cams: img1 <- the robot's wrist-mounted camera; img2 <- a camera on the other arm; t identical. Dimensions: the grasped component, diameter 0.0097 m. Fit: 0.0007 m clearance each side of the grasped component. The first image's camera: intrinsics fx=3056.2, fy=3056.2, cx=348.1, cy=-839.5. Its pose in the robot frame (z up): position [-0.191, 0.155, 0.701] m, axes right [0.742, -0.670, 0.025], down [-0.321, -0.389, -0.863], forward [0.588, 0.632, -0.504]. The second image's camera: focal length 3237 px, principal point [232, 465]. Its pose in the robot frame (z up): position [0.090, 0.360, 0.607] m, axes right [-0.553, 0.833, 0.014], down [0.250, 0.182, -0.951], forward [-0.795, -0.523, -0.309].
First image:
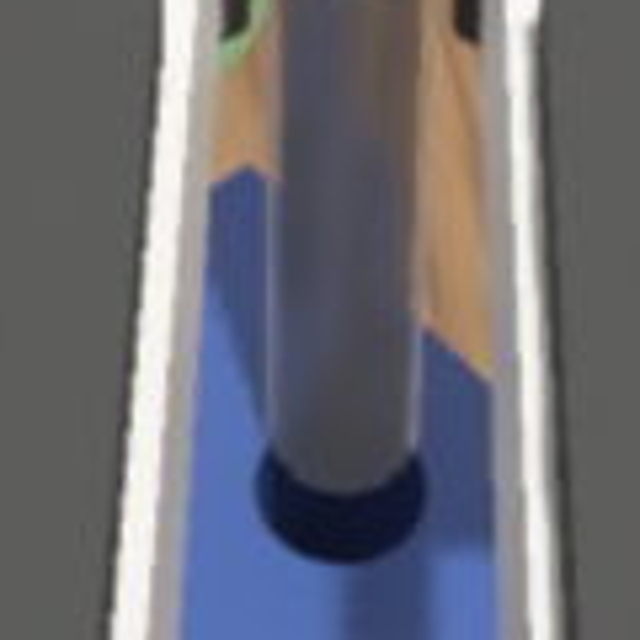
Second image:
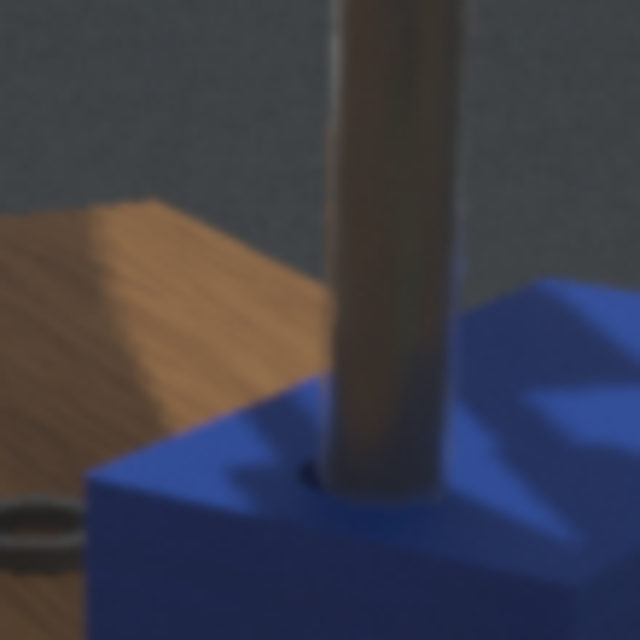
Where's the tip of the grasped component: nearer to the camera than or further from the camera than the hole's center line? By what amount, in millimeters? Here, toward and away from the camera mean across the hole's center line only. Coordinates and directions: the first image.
Further, 3.8 mm
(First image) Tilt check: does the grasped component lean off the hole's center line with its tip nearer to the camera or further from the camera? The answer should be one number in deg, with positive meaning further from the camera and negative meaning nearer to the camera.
0
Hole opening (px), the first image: [340, 487]
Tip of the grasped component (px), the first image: [342, 432]
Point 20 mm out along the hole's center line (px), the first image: [348, 269]
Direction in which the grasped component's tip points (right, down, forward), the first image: [-0.01, 0.86, 0.50]
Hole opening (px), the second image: [370, 475]
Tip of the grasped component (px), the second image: [384, 488]
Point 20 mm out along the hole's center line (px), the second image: [377, 210]
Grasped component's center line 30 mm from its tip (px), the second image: [400, 79]
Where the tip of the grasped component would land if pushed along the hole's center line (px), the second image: [384, 491]
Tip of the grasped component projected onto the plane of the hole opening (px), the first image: [342, 434]
